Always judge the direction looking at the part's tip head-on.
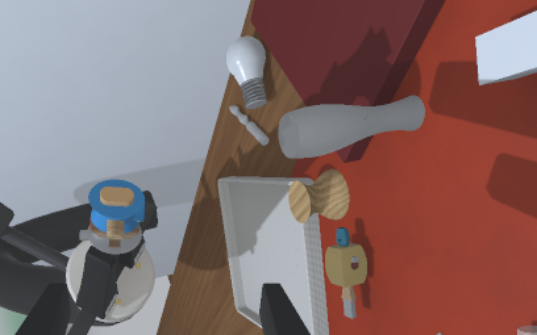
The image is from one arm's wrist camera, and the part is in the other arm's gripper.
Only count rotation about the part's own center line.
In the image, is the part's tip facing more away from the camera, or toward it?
toward
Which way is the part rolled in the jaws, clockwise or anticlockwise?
anticlockwise
